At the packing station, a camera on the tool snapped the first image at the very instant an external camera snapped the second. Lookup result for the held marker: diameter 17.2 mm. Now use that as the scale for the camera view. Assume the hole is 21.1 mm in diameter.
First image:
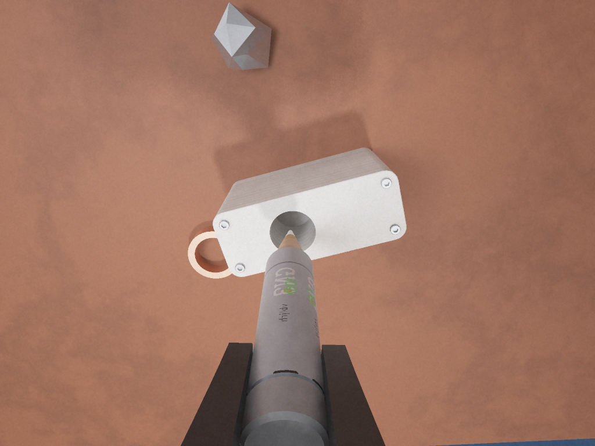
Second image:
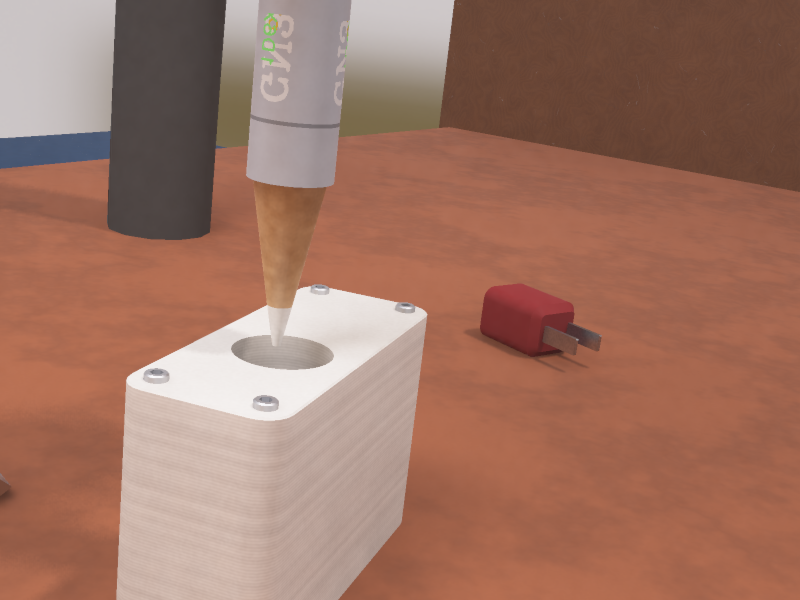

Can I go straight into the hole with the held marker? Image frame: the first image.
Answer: Yes. It's lined up and straight, so guide it straight in.
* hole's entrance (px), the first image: [292, 232]
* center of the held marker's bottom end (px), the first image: [290, 231]
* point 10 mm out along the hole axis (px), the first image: [292, 241]
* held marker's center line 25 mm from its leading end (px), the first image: [289, 256]
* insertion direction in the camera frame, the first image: [-0.01, -0.36, 0.93]
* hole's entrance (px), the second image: [282, 351]
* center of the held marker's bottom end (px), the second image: [276, 345]
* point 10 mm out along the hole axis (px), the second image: [286, 305]
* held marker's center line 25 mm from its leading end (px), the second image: [286, 225]
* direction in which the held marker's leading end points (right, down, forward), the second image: [-0.11, 0.96, 0.27]
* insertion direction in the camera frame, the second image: [-0.11, 0.96, 0.27]
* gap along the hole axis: 0.1 cm
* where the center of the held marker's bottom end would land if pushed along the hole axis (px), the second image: [275, 351]
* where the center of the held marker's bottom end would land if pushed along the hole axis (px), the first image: [290, 230]
